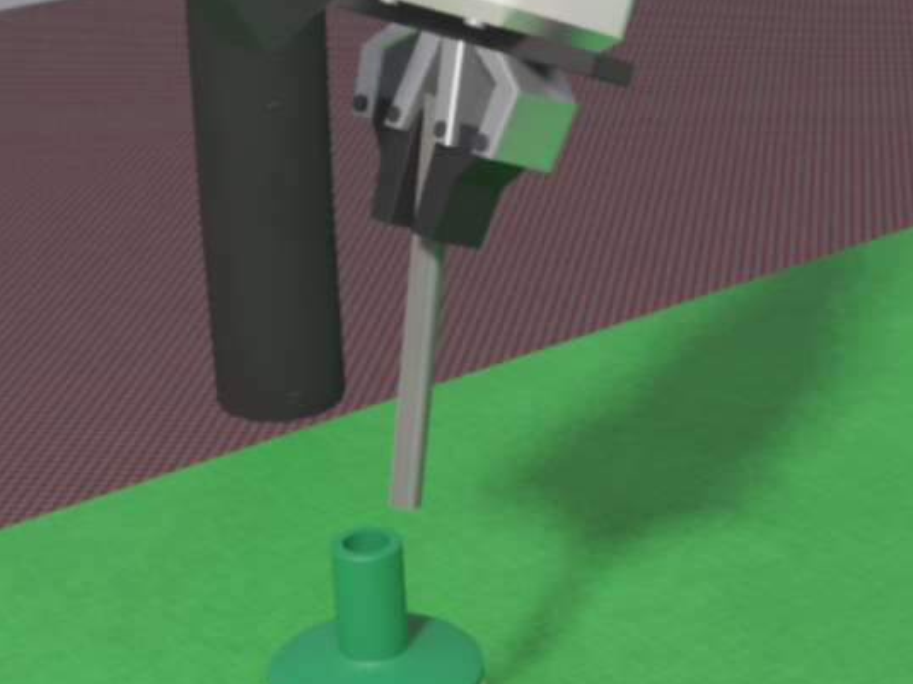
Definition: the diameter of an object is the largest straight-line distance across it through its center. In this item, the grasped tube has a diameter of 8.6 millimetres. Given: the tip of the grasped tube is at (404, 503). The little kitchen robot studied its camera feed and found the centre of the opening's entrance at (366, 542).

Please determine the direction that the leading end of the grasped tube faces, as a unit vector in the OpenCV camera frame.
[-0.10, 0.96, 0.27]
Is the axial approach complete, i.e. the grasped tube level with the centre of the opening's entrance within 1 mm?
no
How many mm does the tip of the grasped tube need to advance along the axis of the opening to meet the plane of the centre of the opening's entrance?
12.1 mm
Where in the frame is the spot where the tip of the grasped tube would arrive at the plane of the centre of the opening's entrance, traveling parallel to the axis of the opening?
(407, 545)
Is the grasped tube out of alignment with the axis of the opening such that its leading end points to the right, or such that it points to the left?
left
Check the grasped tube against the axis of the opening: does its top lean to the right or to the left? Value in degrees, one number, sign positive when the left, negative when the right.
-8.7
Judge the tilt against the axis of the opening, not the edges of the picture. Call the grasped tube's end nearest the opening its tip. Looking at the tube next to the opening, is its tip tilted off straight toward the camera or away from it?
Its tip is tilted off toward the camera.
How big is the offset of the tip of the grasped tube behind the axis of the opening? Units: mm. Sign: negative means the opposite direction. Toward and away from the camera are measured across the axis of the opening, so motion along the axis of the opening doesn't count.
-3.5
